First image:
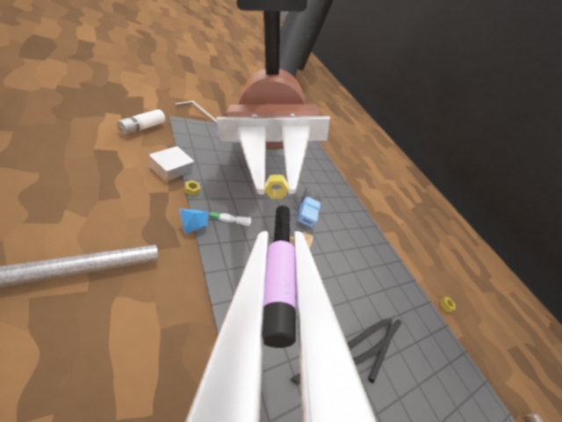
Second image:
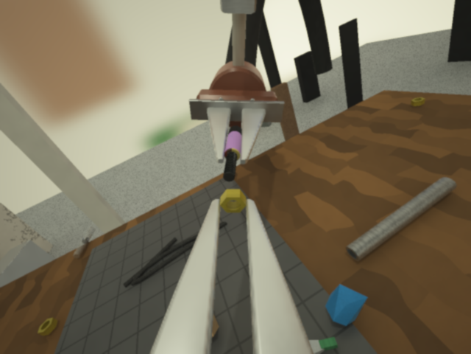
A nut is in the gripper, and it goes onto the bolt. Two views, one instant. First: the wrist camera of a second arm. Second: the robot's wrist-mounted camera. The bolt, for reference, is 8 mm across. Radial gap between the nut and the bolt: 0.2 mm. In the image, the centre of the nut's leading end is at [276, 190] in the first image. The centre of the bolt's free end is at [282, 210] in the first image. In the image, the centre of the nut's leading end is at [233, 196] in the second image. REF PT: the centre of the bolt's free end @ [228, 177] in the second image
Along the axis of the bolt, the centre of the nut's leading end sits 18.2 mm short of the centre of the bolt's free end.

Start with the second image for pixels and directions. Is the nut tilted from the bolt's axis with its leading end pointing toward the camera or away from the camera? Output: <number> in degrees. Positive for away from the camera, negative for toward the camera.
-2.9
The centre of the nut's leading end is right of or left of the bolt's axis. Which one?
Right
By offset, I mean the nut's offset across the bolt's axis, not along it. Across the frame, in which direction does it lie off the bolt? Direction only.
right
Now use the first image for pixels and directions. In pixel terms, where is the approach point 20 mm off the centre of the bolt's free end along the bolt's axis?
[283, 188]
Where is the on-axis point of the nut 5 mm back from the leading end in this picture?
[276, 185]
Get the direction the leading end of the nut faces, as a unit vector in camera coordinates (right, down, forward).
[0.04, 0.62, -0.78]
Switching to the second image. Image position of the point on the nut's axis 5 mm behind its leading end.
[233, 202]
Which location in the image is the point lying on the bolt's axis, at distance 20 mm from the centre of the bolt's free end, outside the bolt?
[225, 198]
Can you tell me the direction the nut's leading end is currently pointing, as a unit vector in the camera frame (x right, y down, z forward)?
[0.00, -0.65, 0.76]
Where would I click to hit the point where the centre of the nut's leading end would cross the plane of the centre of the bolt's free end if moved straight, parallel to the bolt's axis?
[235, 177]
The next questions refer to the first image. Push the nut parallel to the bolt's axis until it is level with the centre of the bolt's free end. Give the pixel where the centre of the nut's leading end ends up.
[275, 210]
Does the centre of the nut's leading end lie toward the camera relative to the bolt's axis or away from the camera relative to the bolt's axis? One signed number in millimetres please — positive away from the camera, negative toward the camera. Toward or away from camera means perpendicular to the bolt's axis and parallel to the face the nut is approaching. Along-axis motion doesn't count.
0.3
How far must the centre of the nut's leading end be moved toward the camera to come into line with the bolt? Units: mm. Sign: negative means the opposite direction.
0.3
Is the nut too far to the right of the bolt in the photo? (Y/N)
N
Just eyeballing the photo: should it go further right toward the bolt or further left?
It should go further right.
